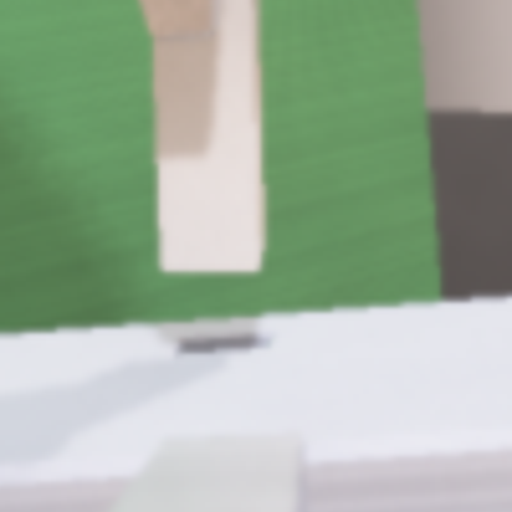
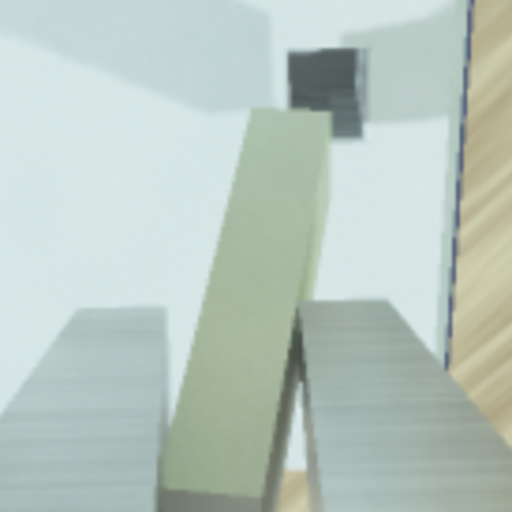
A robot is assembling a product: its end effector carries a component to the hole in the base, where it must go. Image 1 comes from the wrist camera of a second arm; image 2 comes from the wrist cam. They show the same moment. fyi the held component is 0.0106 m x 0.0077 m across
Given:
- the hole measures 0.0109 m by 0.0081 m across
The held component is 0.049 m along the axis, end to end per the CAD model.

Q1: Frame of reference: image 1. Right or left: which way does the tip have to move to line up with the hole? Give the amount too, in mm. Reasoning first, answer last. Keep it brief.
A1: Tip at (213,257), hole at (223,342)
Gap along the axis ≈ 10.7 mm
Pushed straight in, it lands at (222,351)
Its miss has a component of 1.6 px left
Scale that way ≈ 8.9 px/mm
Offset = 1.6 / 8.9 = 0.2 mm
So: 0.2 mm right

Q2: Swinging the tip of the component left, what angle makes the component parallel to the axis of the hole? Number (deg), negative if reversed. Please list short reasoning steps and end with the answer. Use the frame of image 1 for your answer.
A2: Tip at (213,257)
20 mm back along its center line: (208,84)
If it were straight, that would be at (195,78)
The difference has a component of 12.3 px right
At about 9.27 px/mm, that's 12.3 / 9.27 = 1.3 mm
Its rear end leans asin(1.3 / 20) = 4° that way, so its tip points left
So: -4

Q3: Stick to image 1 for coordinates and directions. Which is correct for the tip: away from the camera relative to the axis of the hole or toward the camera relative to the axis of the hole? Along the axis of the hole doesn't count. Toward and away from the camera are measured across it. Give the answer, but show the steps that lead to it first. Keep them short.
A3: Image 1: tip at (213,257), hole at (223,342)
Image 2: tip at (291,153), hole at (327,96)
Let g be the gap along the axis, d the offset away from image 1's camera, and s the offset to the right in image 1
s ≈ -0.2 mm
In image 1 it looks 9.5 mm out along the axis: 0.98 g + 0.22 d = 9.5
In image 2 it looks -4.3 mm across the axis (right is positive): 1.0 d - 0.01 s = -4.3
Solving: g = 10.7 mm, d = -4.3 mm
So: toward

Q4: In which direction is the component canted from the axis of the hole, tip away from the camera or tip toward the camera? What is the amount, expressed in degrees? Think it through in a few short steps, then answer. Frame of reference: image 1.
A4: If it were straight, the component would be seen about 80° from end-on
It's seen about 69° from end-on
Its rear end leans 80 - 69 = 11° toward the camera, so its tip points away from the camera
So: 11° away

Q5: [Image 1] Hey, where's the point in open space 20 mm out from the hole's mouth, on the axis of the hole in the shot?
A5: (205,169)

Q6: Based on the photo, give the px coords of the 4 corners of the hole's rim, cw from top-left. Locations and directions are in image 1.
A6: (180,338), (274,331), (268,347), (171,354)

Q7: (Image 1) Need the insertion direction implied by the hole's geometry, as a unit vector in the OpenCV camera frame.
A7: [0.08, 0.97, 0.22]

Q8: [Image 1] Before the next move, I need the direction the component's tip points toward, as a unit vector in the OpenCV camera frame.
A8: [-0.01, 0.92, 0.38]

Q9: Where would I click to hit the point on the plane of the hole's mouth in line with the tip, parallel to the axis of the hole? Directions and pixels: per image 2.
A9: (286,101)
